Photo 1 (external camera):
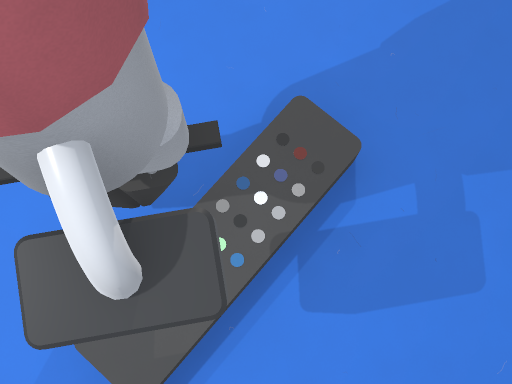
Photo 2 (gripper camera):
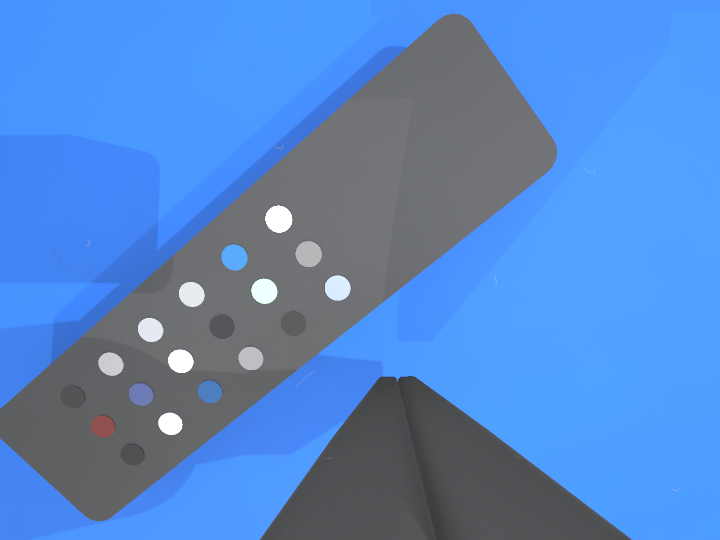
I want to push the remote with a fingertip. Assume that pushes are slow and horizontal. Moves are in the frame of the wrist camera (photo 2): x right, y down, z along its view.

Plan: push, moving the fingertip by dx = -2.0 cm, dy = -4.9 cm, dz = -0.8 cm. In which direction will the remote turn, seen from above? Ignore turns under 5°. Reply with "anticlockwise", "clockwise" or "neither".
anticlockwise

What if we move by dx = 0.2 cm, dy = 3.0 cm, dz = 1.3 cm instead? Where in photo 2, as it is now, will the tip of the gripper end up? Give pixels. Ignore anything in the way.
[398, 467]
